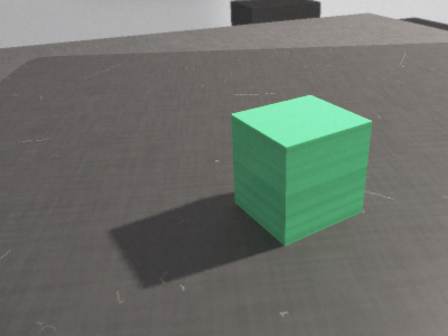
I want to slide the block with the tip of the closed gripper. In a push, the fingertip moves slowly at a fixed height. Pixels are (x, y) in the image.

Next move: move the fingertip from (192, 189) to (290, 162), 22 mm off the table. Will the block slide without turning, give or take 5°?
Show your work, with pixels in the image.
In the image, it goes mostly right.
The center of mass is at (298, 164). Projected to the push's height, it's at (298, 159).
The push's line passes through the center of mass.
Pushing right, through the center of mass, slides it with almost no turn.
Answer: Yes
